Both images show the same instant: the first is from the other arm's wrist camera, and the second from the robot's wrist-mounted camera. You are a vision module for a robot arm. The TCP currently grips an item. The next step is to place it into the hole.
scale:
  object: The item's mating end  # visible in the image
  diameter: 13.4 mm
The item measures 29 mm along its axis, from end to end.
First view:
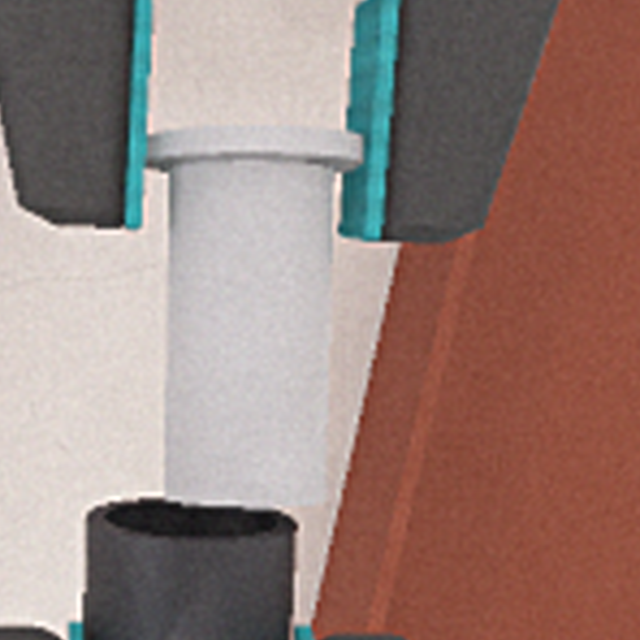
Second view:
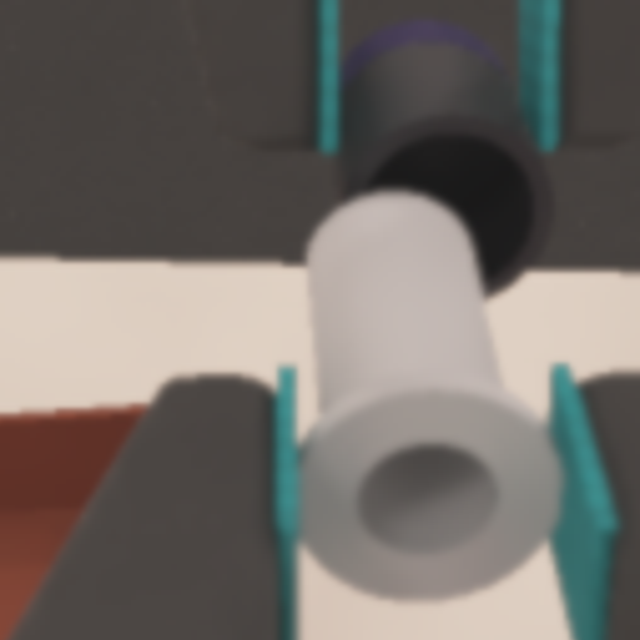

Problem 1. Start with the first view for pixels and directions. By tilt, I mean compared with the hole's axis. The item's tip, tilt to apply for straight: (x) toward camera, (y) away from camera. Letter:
y
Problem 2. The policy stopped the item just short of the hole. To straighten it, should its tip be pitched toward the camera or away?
Its tip should be pitched away from the camera.
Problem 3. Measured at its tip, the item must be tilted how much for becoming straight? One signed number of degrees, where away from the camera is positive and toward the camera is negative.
+6.4°
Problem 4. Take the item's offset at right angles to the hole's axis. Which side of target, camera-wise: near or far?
Far.
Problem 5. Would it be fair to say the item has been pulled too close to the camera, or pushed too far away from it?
pushed
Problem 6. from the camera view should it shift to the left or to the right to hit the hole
to the left
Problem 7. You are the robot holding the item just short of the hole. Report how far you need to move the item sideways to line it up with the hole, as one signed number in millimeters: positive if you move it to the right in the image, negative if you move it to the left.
-4.2 mm
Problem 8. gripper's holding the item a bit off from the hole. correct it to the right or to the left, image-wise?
to the left
